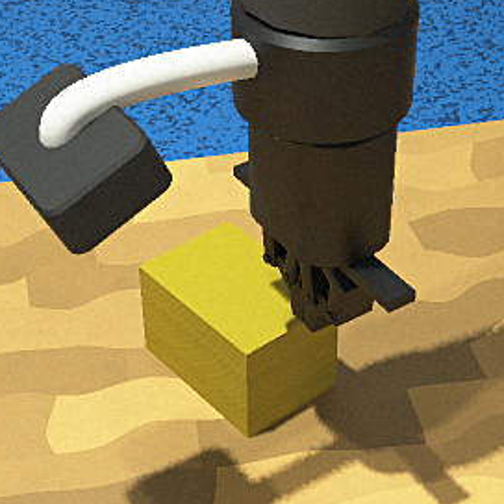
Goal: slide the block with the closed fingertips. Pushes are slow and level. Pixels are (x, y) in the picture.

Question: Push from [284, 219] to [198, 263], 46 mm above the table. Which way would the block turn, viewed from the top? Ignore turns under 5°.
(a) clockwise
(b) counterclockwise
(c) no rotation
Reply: b
